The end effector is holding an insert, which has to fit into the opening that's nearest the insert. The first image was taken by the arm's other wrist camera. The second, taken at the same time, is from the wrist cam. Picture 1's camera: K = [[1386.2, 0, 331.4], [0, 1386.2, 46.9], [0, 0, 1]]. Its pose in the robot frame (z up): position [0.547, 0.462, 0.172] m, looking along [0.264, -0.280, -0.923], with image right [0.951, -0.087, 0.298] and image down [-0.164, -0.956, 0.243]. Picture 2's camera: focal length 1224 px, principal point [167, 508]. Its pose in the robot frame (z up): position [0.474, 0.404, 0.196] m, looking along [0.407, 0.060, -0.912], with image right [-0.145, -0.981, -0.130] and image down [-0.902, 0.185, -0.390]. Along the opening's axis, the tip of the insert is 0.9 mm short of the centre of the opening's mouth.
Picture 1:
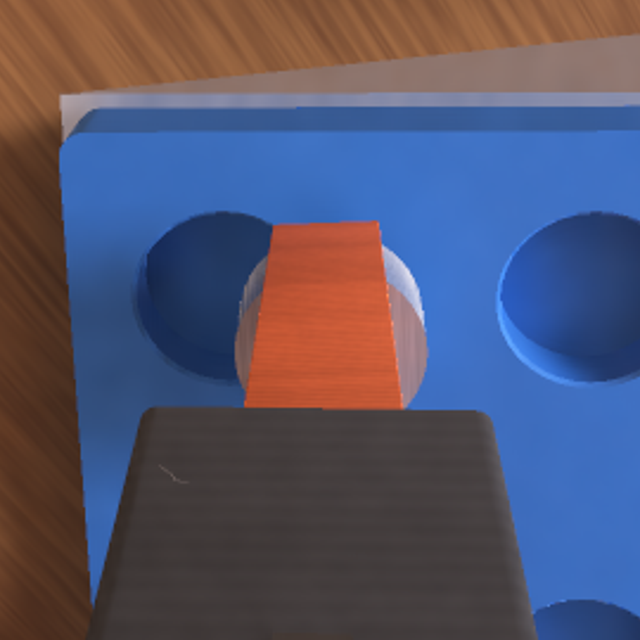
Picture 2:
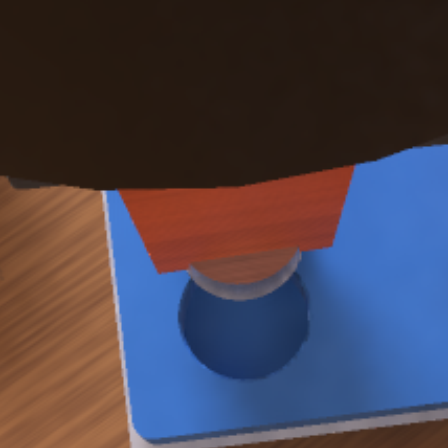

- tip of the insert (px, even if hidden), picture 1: [331, 310]
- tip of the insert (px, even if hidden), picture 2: [240, 240]

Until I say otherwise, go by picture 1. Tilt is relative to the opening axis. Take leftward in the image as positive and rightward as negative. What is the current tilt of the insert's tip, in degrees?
3°

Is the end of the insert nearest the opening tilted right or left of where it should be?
left
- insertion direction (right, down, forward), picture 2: [0.10, 0.05, 0.99]
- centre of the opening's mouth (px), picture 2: [245, 315]
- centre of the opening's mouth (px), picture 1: [225, 299]
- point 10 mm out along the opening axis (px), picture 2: [242, 300]
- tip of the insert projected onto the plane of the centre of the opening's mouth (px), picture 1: [331, 306]
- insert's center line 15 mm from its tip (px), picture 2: [237, 203]
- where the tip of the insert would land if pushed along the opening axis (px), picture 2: [241, 241]
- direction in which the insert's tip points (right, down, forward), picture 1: [0.00, -0.27, 0.96]
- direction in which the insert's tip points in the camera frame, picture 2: [0.09, 0.10, 0.99]
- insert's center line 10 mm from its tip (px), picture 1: [331, 359]
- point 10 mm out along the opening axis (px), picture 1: [213, 345]
